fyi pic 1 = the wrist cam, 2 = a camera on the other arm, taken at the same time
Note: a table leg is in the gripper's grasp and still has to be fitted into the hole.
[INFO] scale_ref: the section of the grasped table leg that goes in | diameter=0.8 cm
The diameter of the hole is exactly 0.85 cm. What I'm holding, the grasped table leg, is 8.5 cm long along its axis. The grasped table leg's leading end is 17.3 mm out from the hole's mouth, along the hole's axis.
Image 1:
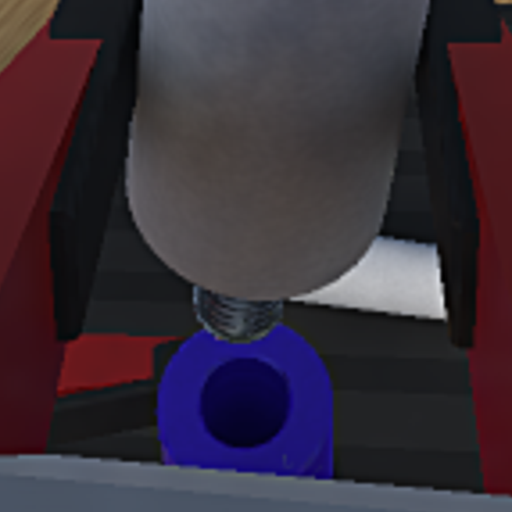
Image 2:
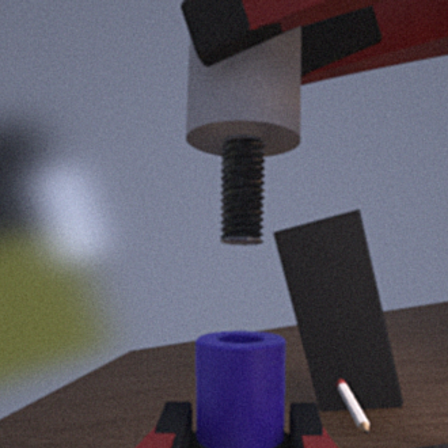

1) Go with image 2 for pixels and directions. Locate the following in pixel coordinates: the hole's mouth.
[240, 338]
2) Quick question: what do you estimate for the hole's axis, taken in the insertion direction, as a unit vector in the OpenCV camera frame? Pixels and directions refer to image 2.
[-0.01, 0.99, 0.17]
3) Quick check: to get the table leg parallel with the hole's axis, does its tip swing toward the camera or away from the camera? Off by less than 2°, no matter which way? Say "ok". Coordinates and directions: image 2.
Away
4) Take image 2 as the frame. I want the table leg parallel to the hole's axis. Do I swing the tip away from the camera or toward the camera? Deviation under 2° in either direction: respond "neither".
Away
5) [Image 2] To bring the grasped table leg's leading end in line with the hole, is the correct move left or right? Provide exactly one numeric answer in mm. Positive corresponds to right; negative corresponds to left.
-0.1
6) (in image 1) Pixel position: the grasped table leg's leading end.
[238, 301]
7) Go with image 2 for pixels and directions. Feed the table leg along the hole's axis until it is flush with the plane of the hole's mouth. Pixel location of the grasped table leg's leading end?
[241, 338]
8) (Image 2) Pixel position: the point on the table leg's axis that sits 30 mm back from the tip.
[244, 70]
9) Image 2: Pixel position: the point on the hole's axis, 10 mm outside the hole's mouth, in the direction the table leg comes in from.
[240, 284]
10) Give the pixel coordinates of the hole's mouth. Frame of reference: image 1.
[244, 399]
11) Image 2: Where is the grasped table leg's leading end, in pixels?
[241, 243]
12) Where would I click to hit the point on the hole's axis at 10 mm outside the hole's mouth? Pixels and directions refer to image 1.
[241, 344]
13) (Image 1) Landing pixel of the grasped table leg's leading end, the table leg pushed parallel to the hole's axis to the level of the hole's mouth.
[244, 401]
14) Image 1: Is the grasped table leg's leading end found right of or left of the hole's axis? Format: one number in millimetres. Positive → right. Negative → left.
0.0
